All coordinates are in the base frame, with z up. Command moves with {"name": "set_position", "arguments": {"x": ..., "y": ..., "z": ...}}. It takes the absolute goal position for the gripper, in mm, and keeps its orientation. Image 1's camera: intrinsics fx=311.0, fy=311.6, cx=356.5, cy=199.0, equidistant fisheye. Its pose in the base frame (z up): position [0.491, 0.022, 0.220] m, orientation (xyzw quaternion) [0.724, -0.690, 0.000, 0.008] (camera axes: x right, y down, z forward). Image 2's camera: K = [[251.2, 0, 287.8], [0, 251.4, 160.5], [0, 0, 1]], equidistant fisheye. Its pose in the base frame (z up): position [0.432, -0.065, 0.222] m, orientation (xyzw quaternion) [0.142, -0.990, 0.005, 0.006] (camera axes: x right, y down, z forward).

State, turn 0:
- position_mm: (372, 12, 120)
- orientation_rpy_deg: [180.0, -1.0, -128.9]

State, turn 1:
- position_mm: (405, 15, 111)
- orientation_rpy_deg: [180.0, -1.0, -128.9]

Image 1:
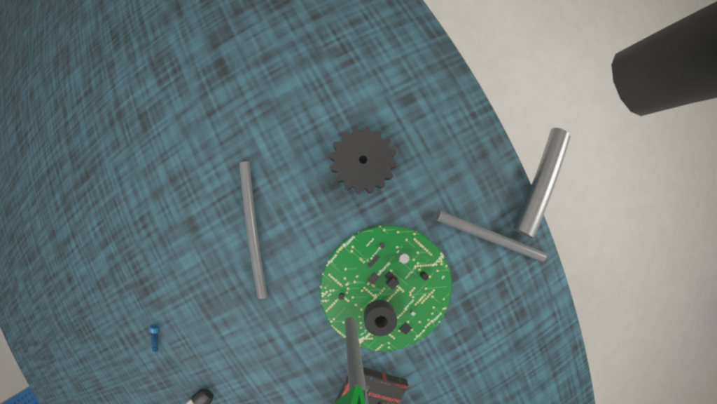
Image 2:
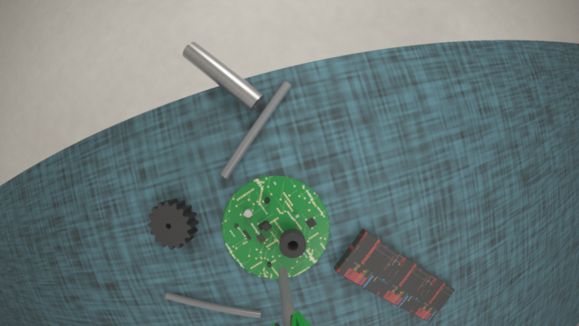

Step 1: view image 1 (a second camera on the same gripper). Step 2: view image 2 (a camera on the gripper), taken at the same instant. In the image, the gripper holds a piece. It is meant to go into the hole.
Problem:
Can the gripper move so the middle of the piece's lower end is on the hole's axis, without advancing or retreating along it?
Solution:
{"name": "set_position", "arguments": {"x": 402, "y": -6, "z": 111}}

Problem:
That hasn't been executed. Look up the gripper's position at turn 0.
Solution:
(372, 12, 120)

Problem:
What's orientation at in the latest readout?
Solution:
[180.0, -1.0, -128.9]

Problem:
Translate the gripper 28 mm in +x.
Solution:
{"name": "set_position", "arguments": {"x": 433, "y": 15, "z": 111}}
